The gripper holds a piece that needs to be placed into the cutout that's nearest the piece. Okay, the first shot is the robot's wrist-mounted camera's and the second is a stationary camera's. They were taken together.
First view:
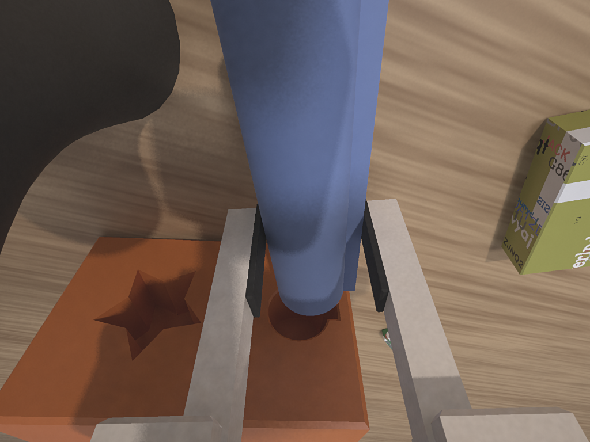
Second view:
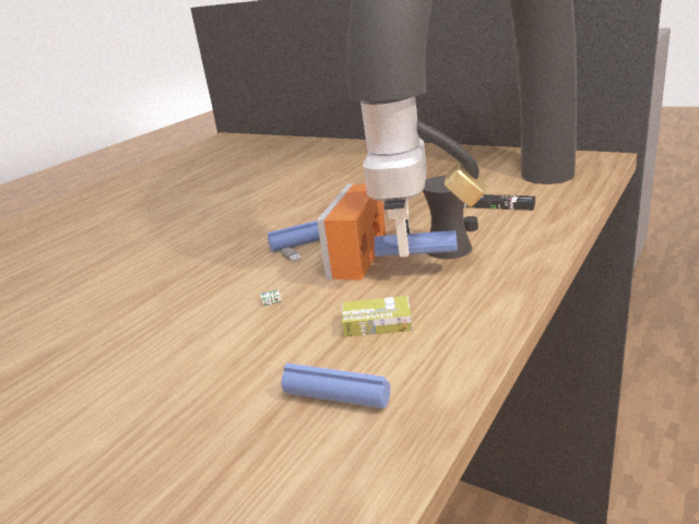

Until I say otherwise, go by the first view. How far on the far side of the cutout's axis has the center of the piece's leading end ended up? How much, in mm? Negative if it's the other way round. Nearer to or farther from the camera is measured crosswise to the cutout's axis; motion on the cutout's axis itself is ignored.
2

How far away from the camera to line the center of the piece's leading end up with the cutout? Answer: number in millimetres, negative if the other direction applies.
-2

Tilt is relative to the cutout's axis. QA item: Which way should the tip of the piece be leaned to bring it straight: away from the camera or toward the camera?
The tip should be leaned 3° toward the camera.

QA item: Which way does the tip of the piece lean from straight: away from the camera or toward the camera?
The tip leans 3° away from the camera.
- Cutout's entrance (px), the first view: (298, 309)
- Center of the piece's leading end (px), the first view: (310, 287)
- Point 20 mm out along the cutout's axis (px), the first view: (301, 280)
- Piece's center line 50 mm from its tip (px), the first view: (301, 178)
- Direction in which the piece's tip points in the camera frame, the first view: [0.08, 0.69, 0.72]
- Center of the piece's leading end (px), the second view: (375, 246)
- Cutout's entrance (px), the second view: (364, 243)
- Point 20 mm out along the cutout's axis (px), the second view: (381, 244)
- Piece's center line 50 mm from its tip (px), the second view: (419, 243)
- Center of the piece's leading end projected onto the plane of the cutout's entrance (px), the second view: (363, 246)
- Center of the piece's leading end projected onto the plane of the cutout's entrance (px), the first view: (307, 307)

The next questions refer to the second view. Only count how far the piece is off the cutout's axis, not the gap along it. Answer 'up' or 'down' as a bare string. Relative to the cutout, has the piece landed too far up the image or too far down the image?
down

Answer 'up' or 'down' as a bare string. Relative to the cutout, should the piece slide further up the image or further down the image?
up
